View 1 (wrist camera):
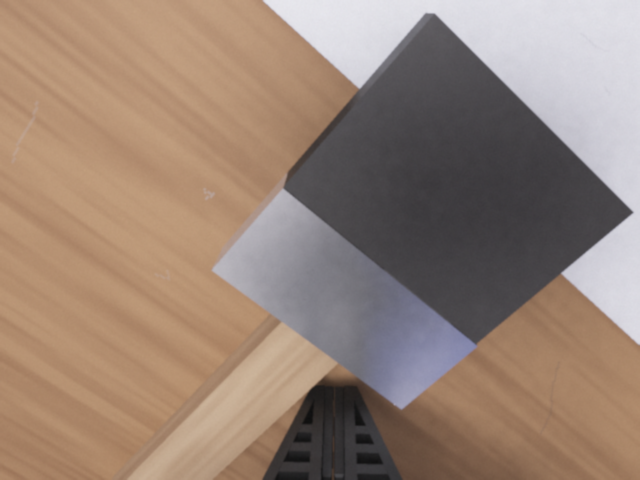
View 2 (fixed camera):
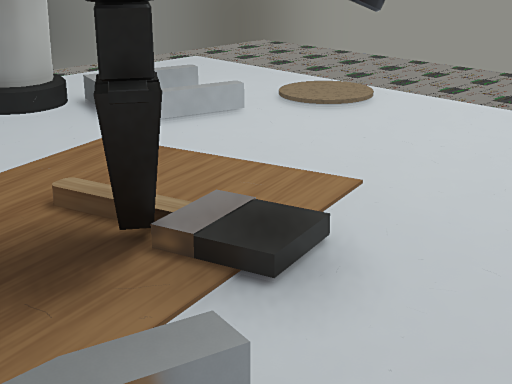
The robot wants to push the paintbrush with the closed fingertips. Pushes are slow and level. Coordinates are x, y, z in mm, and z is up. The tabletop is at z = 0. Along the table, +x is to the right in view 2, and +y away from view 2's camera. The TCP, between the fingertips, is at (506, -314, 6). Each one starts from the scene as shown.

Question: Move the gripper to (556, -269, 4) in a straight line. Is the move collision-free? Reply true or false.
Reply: false

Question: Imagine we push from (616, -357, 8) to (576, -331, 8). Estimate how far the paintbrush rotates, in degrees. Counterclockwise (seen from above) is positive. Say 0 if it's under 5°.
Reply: 0

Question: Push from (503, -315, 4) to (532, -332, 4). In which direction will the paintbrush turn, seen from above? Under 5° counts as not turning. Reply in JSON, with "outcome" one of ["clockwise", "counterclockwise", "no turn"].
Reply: {"outcome": "counterclockwise"}

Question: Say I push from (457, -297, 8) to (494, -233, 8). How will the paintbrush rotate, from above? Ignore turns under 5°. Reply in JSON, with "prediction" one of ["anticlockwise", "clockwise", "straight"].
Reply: {"prediction": "clockwise"}

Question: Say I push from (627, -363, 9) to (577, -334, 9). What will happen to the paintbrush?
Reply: It slides along with almost no turn.

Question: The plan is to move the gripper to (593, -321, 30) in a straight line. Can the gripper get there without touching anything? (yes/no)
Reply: no
